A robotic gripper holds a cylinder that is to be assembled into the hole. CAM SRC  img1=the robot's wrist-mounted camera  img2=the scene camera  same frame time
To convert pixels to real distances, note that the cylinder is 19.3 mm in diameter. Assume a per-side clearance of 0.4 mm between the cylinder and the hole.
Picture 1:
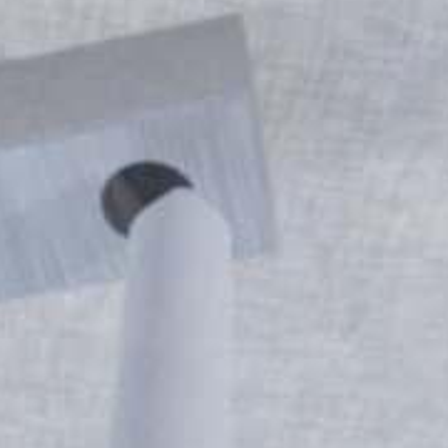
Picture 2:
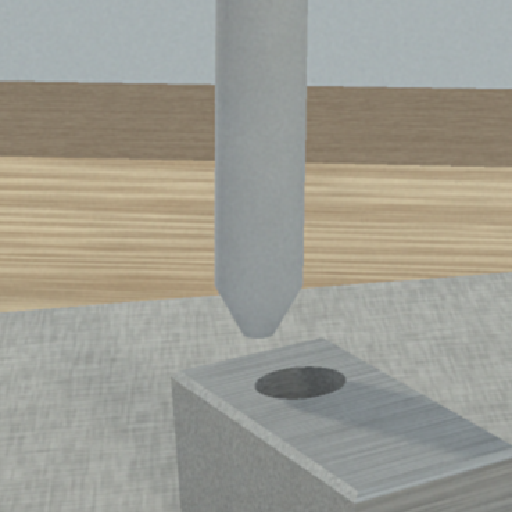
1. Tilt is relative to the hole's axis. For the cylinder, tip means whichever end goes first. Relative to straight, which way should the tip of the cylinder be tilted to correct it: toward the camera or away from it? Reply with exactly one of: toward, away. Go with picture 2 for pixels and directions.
toward
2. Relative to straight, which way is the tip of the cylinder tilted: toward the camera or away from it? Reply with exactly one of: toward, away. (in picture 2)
away
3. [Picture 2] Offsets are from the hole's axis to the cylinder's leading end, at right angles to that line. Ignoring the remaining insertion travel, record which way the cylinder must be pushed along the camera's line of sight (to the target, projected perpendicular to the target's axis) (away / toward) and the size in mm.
Toward, 5 mm
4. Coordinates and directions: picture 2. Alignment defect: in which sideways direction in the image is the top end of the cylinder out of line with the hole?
Right
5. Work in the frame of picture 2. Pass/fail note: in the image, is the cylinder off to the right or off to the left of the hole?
Off to the left
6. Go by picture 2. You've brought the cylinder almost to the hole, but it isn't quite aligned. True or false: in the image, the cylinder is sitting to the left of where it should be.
True
